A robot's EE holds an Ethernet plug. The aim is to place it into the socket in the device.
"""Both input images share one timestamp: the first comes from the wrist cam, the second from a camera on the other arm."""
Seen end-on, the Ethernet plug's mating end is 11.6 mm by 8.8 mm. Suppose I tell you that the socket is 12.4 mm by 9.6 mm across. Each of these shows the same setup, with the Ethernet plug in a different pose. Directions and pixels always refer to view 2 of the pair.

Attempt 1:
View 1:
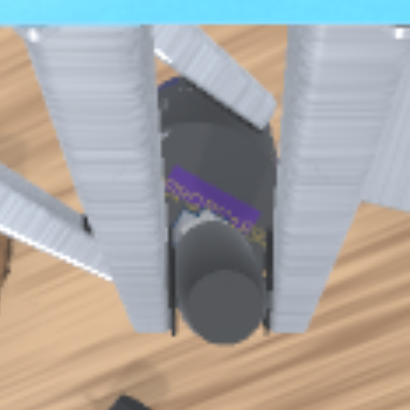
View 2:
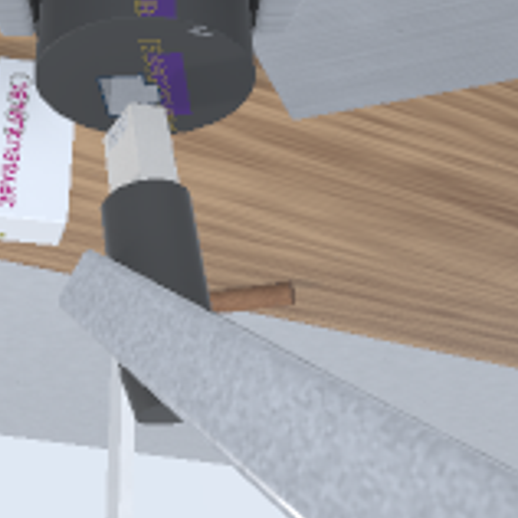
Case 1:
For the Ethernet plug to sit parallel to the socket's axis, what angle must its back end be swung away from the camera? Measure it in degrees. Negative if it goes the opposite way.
1.3
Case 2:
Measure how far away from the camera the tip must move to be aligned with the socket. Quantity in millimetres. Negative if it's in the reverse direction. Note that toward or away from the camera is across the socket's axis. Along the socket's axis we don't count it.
-1

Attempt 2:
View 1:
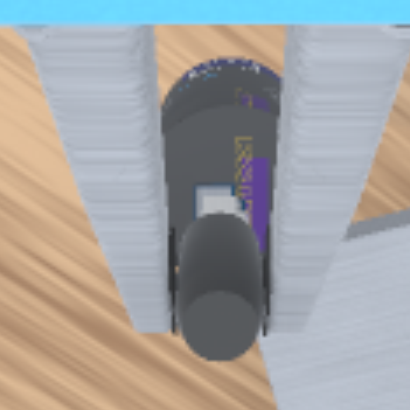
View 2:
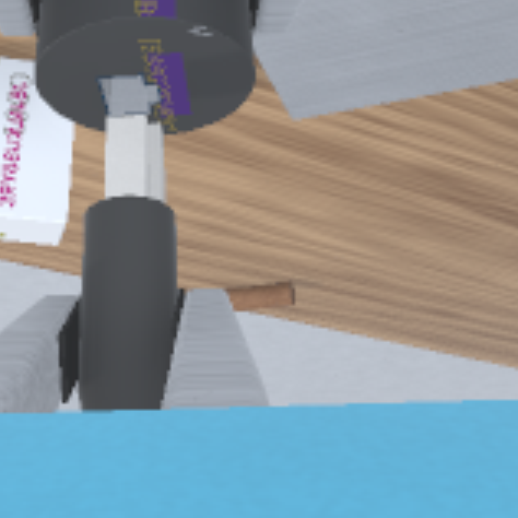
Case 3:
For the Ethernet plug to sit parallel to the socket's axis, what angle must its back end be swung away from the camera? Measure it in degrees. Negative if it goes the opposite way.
-1.1
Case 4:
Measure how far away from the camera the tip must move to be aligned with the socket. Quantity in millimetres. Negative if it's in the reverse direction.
1

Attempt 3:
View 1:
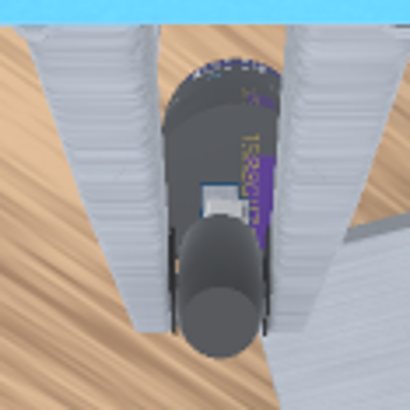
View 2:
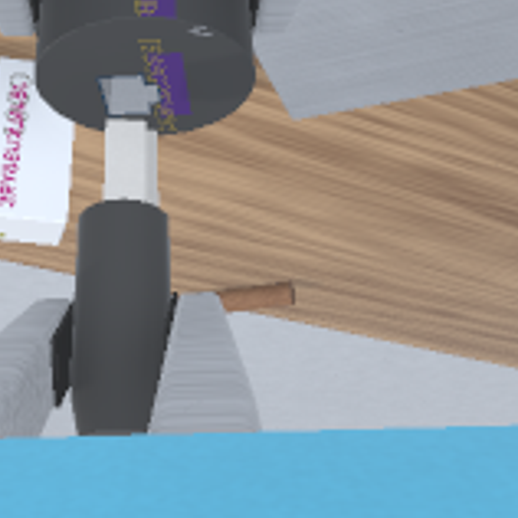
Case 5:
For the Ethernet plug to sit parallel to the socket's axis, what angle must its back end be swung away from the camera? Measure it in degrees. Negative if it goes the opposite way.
0.0
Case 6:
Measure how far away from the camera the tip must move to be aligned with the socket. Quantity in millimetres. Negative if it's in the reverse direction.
0

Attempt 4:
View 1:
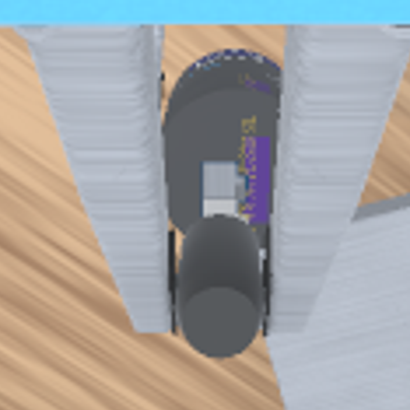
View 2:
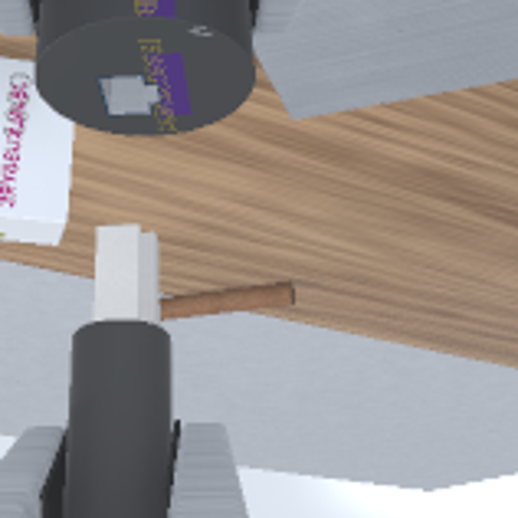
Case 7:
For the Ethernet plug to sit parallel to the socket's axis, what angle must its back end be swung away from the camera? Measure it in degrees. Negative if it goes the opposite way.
0.0
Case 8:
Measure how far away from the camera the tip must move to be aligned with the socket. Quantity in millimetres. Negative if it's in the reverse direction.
0

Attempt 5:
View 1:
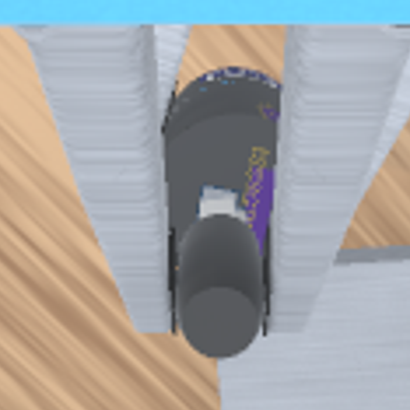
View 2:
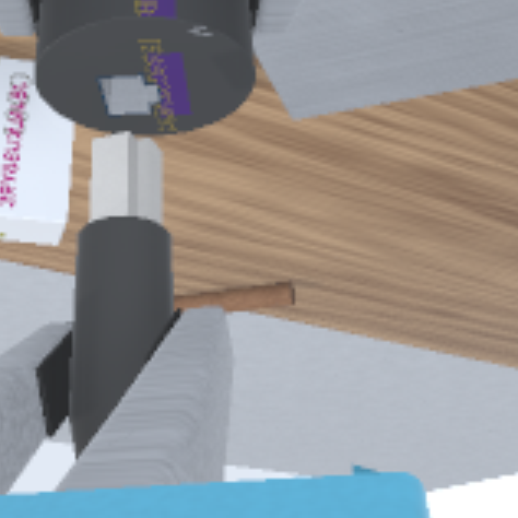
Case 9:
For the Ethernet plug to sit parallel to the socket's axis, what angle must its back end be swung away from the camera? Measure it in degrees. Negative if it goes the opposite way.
0.0
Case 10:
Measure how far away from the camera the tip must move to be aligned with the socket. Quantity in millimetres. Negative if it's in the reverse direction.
2

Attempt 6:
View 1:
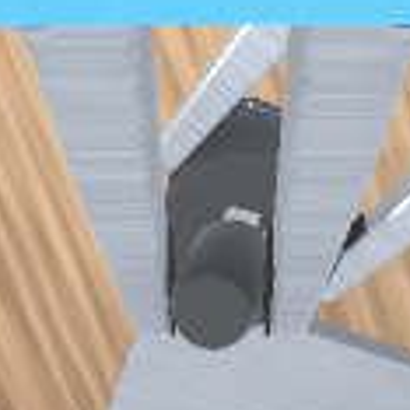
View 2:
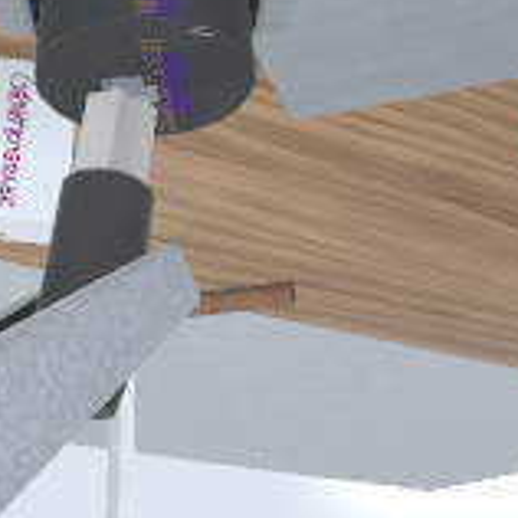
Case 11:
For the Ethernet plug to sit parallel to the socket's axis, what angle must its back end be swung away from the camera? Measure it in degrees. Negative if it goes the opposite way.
-1.2
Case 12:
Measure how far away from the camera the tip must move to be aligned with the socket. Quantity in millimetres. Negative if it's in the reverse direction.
5
